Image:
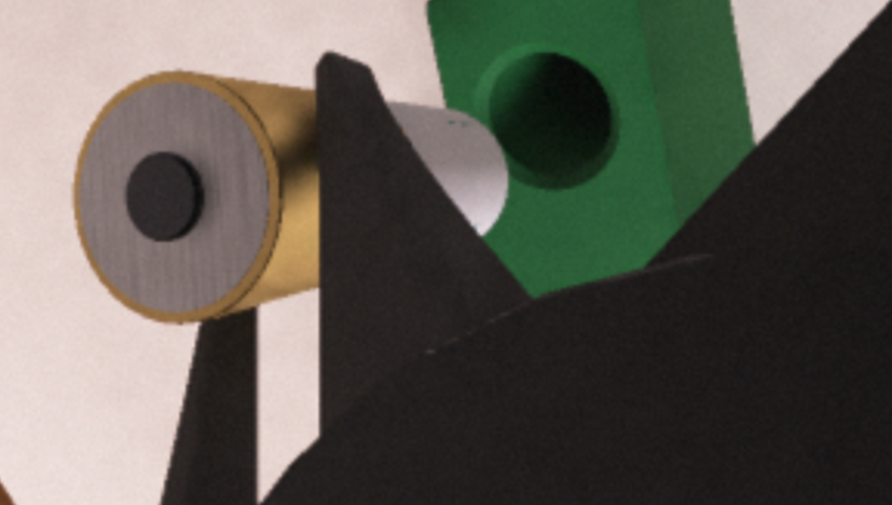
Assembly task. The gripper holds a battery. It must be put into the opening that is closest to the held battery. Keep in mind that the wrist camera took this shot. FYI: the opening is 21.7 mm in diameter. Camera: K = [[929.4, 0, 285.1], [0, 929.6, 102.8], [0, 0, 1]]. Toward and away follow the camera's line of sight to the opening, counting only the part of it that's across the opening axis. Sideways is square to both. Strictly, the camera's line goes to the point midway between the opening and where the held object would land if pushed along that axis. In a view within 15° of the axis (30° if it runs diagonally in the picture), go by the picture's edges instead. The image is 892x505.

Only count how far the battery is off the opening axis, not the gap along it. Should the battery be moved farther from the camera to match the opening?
No
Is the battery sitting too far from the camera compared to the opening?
Yes
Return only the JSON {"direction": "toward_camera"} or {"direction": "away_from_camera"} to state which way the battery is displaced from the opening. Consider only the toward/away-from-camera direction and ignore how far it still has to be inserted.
{"direction": "away_from_camera"}
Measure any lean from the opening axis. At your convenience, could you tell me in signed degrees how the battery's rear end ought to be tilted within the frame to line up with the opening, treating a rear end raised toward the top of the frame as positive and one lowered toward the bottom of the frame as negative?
-8°
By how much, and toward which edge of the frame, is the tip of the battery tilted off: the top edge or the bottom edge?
8° toward the bottom edge
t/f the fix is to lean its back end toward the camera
false
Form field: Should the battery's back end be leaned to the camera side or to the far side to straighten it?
The back end should be leaned 16° to the far side.
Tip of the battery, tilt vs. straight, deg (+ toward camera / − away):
-16°
